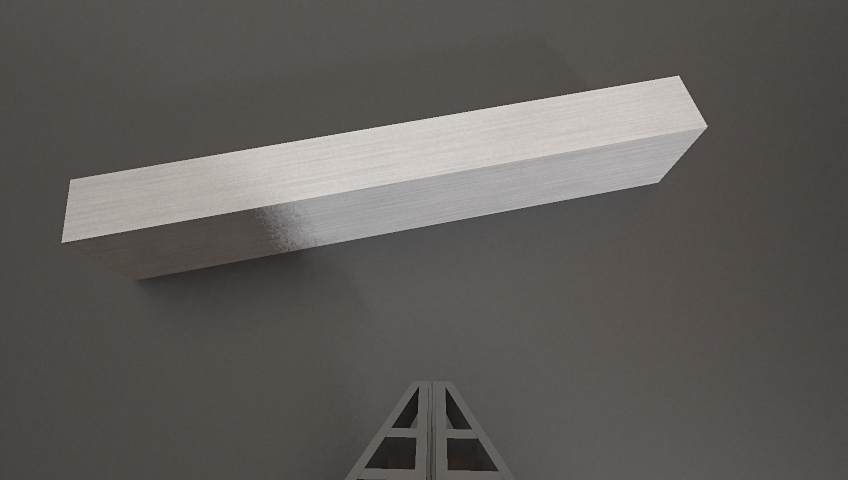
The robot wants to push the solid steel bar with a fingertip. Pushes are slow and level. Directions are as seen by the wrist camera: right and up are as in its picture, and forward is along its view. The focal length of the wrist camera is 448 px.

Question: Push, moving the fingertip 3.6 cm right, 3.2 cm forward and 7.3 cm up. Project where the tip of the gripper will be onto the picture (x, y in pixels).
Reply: (554, 108)

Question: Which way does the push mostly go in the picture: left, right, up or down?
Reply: up

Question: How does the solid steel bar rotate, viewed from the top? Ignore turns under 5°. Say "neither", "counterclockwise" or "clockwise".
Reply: counterclockwise
